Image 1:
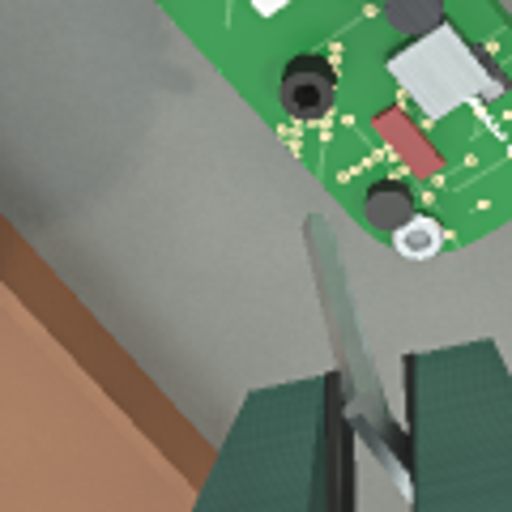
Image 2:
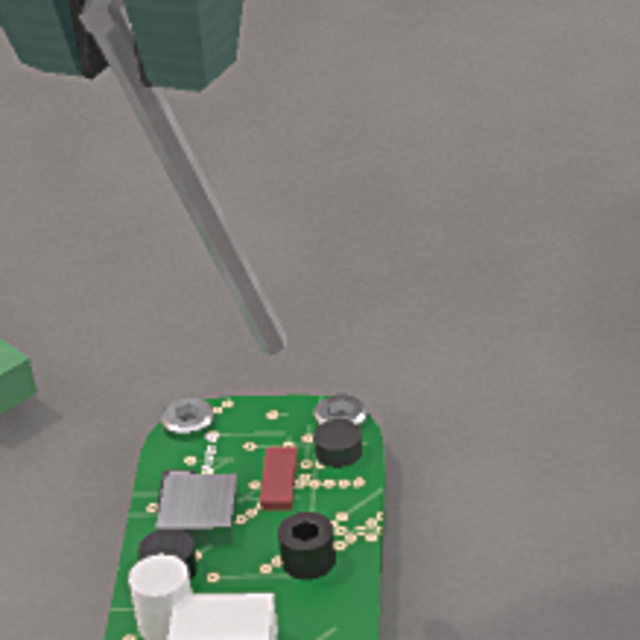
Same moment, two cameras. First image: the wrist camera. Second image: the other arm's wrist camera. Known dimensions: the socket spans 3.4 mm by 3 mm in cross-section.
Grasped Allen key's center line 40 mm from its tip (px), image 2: [116, 40]
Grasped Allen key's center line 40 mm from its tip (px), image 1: [365, 399]
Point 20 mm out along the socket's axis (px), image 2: [290, 395]
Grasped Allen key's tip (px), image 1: [316, 225]
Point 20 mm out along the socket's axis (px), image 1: [292, 189]
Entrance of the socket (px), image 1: [306, 96]
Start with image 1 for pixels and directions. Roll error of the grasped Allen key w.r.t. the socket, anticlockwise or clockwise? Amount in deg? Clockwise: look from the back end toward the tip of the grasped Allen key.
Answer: Hard to tell from this view: probably between 16.0° clockwise and 15.0° anticlockwise. A closer look or another angle would help.
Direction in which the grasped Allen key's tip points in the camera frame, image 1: [-0.09, -0.39, 0.92]
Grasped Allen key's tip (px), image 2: [275, 345]
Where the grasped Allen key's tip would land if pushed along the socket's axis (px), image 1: [331, 107]
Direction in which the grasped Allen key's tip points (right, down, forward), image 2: [0.30, 0.68, 0.67]
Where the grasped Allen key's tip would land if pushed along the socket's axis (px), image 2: [294, 514]
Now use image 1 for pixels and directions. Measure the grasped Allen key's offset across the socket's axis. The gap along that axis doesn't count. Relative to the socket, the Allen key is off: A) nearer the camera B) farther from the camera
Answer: B
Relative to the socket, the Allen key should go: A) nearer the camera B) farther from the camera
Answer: A
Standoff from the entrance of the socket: 24.7 mm
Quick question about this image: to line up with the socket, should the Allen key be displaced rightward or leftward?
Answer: It should be displaced leftward.
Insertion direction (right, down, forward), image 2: [0.03, 0.77, 0.64]
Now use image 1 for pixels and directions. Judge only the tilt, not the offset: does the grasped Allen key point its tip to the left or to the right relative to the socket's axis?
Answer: Left
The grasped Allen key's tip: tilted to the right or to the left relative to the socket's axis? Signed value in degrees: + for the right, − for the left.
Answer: -7.7
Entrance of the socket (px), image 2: [305, 530]
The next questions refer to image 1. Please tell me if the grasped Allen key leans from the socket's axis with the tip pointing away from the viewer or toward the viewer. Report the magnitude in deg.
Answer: Away, 14.6°
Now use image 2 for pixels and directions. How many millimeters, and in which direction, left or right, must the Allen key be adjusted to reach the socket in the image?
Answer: 1.0 mm, right
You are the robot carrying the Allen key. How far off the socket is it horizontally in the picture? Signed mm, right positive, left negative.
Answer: -1.0 mm
